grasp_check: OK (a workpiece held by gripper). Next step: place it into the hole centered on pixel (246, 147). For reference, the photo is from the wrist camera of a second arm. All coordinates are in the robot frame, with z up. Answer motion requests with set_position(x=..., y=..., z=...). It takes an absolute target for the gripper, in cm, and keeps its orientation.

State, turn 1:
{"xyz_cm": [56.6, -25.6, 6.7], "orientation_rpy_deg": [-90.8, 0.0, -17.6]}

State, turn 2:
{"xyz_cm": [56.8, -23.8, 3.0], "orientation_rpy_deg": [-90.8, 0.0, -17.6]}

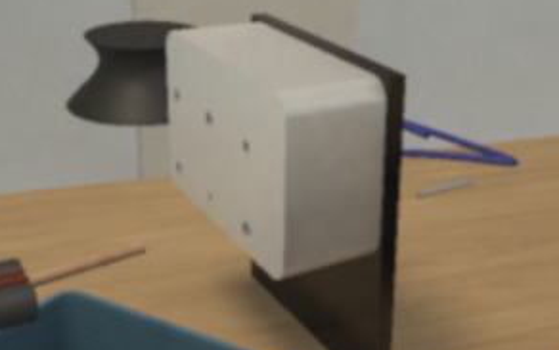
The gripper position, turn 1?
[56.6, -25.6, 6.7]
